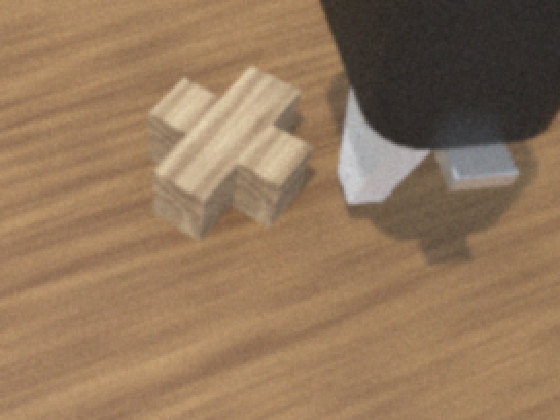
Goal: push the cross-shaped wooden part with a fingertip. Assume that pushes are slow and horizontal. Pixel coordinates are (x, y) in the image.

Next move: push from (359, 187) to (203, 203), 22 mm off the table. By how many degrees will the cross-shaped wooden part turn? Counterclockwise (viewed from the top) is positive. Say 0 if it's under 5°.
-39
